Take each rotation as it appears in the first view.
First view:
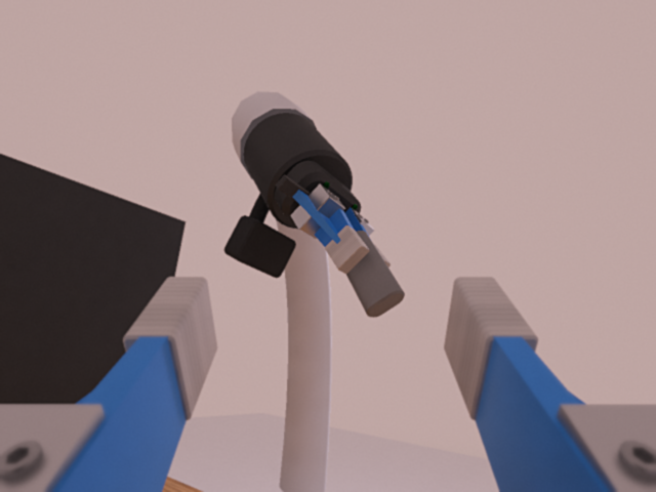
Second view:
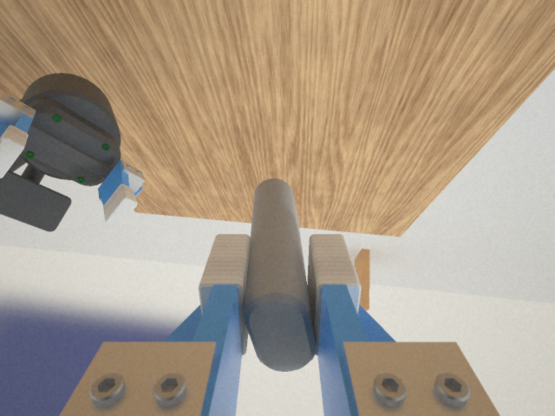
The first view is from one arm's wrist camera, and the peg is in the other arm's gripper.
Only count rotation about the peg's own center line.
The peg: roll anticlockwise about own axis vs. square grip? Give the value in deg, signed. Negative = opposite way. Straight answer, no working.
-11
